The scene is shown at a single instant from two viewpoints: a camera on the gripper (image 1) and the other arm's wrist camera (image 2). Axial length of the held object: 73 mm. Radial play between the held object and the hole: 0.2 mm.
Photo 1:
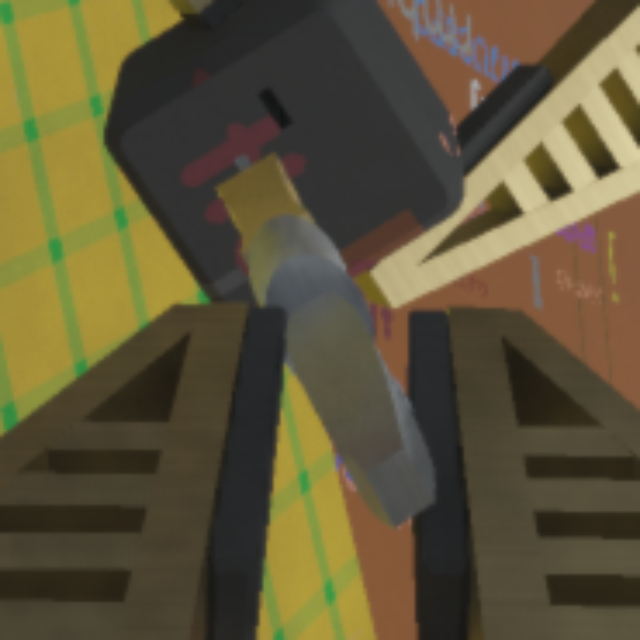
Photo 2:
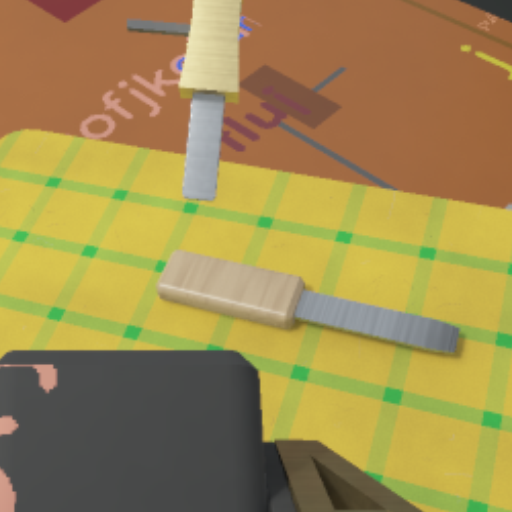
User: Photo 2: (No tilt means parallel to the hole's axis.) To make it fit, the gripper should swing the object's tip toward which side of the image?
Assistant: Right

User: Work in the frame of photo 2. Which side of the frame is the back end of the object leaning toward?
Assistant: Right

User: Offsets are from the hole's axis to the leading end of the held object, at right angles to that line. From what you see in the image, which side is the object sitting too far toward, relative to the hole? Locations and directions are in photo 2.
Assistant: The right

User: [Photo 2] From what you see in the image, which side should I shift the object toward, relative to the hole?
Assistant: The left

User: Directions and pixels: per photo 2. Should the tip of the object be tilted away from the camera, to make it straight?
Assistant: No
